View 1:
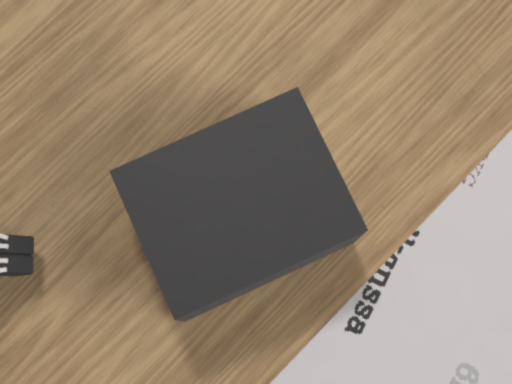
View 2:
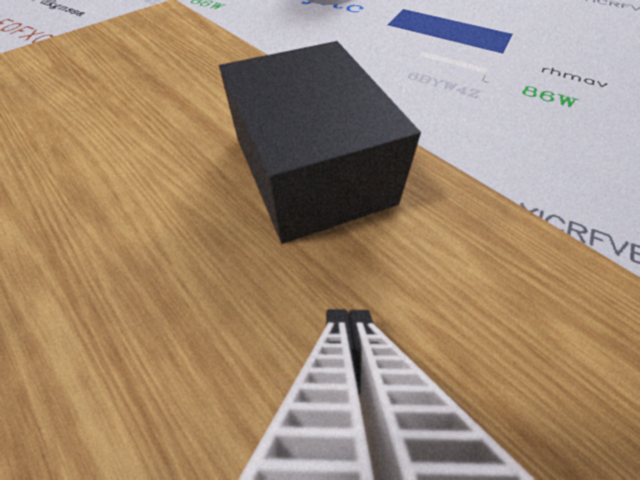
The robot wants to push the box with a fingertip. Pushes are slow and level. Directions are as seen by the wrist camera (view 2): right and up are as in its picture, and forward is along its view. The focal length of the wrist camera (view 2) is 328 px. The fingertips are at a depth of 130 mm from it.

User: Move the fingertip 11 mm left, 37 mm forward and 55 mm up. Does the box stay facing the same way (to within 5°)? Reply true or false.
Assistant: true

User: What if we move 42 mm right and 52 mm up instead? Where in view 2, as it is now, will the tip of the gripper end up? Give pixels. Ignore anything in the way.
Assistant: (454, 196)
